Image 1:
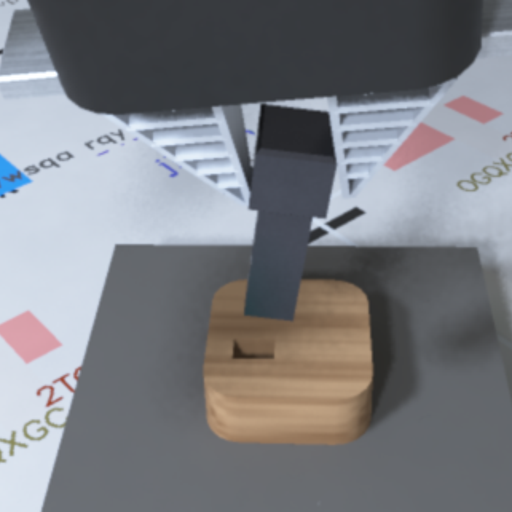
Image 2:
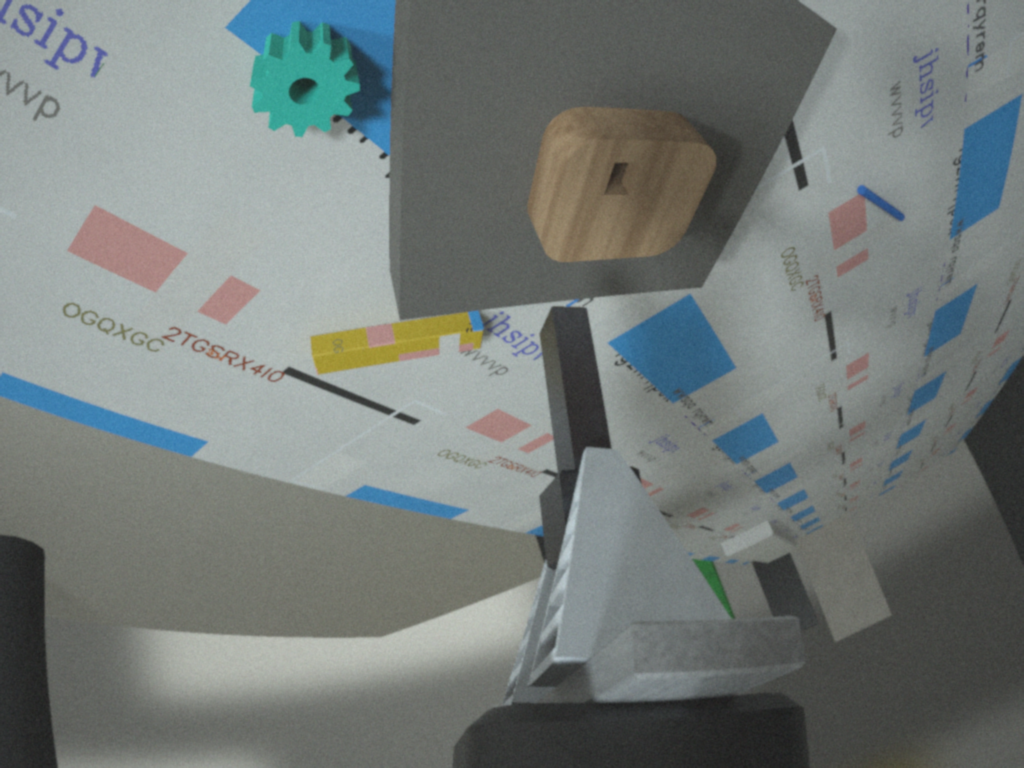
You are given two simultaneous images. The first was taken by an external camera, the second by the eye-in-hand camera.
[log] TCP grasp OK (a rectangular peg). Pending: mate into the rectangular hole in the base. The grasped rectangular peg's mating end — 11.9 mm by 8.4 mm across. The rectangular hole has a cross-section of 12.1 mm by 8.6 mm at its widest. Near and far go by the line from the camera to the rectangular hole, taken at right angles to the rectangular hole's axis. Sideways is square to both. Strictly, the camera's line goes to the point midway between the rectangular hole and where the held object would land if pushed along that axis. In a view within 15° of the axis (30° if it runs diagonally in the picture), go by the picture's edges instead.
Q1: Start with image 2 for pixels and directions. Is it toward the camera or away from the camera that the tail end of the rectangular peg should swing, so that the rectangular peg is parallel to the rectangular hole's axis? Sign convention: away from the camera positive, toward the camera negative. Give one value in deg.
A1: -2
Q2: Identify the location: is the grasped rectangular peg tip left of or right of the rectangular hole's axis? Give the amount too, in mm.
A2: left, 30.8 mm
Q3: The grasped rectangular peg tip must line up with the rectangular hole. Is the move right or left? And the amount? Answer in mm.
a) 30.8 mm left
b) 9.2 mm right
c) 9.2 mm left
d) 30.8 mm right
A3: d
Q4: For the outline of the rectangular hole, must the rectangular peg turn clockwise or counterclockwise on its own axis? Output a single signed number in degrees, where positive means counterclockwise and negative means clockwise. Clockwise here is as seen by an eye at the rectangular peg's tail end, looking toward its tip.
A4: 0
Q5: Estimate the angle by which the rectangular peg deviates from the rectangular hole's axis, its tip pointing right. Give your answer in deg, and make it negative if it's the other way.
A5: 12
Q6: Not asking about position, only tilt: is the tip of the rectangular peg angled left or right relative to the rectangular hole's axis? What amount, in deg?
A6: right, 12°
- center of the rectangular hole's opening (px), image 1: [253, 348]
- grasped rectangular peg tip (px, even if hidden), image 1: [269, 306]
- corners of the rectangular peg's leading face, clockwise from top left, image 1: [248, 293], [291, 298], [290, 320], [246, 315]
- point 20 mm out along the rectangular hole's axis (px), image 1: [251, 295]
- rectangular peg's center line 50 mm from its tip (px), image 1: [294, 152]
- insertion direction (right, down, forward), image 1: [0.04, 0.86, 0.51]
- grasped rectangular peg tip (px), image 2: [562, 318]
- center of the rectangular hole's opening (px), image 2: [622, 179]
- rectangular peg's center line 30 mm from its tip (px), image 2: [580, 439]
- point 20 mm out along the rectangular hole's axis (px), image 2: [650, 224]
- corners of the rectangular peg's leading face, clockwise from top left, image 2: [553, 305], [582, 306], [570, 330], [542, 329]
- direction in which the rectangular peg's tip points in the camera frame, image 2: [-0.10, -0.90, 0.42]
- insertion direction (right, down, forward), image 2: [-0.27, -0.82, 0.50]
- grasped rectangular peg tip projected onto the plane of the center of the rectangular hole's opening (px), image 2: [511, 200]
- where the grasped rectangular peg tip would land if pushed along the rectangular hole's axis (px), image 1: [273, 434]
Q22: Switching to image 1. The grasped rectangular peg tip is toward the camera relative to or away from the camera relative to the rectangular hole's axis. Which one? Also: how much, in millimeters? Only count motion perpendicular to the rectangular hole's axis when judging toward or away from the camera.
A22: toward, 33.0 mm
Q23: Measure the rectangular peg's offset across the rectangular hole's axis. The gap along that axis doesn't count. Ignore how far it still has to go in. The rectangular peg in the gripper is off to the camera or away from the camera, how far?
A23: To the camera, 33.0 mm.
